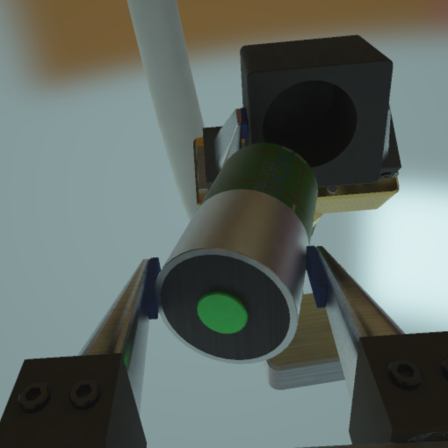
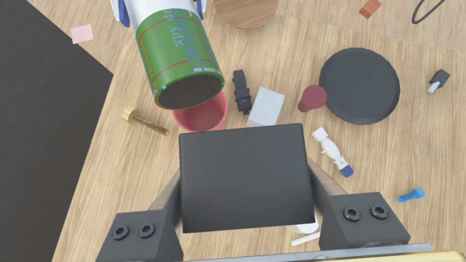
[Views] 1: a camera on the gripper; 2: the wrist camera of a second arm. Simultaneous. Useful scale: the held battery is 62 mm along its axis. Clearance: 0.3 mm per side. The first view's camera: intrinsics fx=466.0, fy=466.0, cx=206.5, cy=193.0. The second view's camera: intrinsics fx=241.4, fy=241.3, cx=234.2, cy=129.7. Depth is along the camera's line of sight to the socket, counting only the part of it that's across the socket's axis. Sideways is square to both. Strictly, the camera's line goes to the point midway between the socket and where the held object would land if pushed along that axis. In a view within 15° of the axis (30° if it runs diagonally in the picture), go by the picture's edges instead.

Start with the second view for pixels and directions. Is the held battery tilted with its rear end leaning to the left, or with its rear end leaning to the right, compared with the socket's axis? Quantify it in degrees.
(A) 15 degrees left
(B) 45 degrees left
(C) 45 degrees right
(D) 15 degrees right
A

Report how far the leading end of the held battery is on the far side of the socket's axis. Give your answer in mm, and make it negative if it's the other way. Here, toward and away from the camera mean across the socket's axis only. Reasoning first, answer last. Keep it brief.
The second view: tip at (191, 93), socket at (234, 138)
The first view: tip at (267, 188), socket at (309, 126)
Let g be the gap along the axis, d the offset away from the second view's camera, and s the offset to the right in the second view
s ≈ -18.9 mm
In the second view it looks 22.0 mm out along the axis: 0.99 g - 0.14 d - 0.01 s = 22.0
In the first view it looks 12.2 mm out along the axis: 0.43 g - 0.85 d + 0.29 s = 12.2
Solving: g = 20.6 mm, d = -10.4 mm
=> -10.4

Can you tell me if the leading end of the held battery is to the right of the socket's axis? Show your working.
Tip at (191, 93), socket at (234, 138)
Gap along the axis ≈ 20.5 mm
Pushed straight in, it lands at (193, 137)
Its miss has a component of 40.6 px to the left
Scale that way ≈ 2.15 px/mm
Offset = 40.6 / 2.15 = 18.9 mm
=> no

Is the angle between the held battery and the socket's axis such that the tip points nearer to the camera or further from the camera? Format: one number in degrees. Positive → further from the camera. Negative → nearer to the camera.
-6
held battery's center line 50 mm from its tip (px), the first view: (233, 280)
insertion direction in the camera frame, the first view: [0.00, -0.51, 0.86]
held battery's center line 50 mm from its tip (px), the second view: (161, 8)
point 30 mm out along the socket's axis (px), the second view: (229, 80)
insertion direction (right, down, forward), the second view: [0.08, 0.98, -0.18]
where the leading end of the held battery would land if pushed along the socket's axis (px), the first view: (260, 160)

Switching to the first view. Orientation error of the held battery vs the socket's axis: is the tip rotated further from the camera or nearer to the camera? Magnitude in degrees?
further, 9 degrees

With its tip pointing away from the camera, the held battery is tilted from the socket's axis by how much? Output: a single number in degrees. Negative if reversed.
9

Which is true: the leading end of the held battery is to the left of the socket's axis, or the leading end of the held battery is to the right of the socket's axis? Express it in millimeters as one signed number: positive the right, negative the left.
-20.5
